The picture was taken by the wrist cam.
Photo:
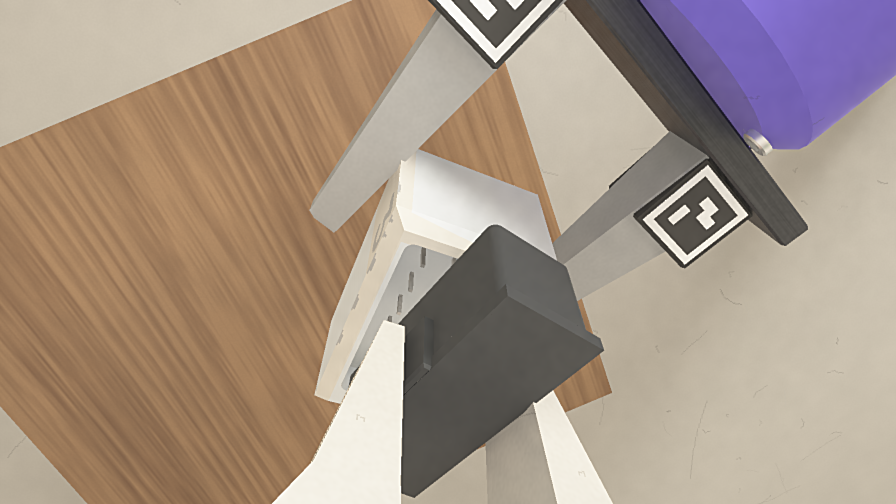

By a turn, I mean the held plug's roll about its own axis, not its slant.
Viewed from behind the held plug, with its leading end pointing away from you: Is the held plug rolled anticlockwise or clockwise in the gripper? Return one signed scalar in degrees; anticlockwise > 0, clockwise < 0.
-12
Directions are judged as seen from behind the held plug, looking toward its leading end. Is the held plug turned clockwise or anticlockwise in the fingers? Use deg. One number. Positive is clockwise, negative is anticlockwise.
12
